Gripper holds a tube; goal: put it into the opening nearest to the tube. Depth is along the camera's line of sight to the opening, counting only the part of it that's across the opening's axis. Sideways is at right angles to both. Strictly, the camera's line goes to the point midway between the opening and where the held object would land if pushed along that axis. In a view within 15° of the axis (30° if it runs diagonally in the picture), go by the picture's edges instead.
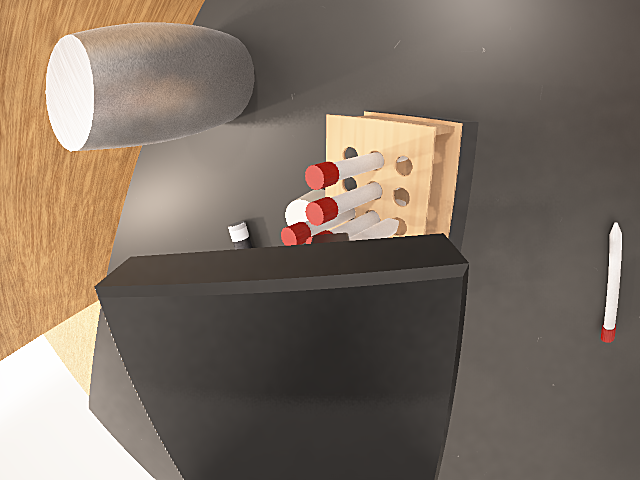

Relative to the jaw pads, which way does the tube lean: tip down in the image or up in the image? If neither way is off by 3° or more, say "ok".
ok
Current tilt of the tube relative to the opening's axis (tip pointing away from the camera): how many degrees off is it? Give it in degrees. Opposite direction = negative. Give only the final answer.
0
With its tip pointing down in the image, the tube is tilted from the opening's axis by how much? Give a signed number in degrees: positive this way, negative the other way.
0
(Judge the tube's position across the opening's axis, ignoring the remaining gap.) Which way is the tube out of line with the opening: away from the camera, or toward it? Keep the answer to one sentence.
It is out of line toward the camera.
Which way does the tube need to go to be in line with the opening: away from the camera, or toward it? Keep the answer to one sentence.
It needs to go away from the camera.
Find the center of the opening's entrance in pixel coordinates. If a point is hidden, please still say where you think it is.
(397, 227)
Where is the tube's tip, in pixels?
(397, 222)
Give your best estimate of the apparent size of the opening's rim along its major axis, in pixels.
19 px
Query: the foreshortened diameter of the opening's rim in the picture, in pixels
15 px
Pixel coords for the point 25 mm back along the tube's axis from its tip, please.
(369, 237)
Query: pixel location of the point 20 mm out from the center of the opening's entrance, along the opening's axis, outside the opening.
(376, 239)
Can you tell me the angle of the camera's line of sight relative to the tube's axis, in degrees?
34°
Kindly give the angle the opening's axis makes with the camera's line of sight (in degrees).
34°
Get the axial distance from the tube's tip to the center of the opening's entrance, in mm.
1.6 mm
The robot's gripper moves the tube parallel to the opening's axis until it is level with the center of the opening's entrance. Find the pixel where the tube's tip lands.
(399, 221)
